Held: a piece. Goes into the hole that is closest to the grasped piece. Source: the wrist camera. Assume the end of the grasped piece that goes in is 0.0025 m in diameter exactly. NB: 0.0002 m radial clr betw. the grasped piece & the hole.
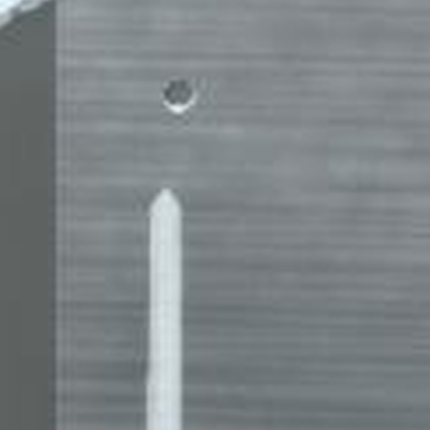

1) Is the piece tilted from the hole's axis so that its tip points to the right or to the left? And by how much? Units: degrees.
0.3 degrees right

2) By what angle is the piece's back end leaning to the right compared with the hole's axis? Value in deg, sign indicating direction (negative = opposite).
-0.3

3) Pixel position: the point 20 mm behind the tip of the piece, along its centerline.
(164, 295)

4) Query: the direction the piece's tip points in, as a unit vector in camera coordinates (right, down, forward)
[0.01, -0.48, 0.88]

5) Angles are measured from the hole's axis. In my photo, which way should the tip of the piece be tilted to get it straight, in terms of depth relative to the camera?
Toward the camera

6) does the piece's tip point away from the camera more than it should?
yes

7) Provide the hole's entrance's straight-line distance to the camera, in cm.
22.7 cm

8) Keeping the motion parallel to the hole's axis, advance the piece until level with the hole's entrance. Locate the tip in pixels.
(166, 116)

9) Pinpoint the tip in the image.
(165, 190)

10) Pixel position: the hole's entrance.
(178, 95)

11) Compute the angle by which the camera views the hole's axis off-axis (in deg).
29.3

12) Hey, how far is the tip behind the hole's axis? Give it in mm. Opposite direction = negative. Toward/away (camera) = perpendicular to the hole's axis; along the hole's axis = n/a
+2.3

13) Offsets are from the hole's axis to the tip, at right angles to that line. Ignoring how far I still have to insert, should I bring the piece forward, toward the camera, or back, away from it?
I should bring it forward.
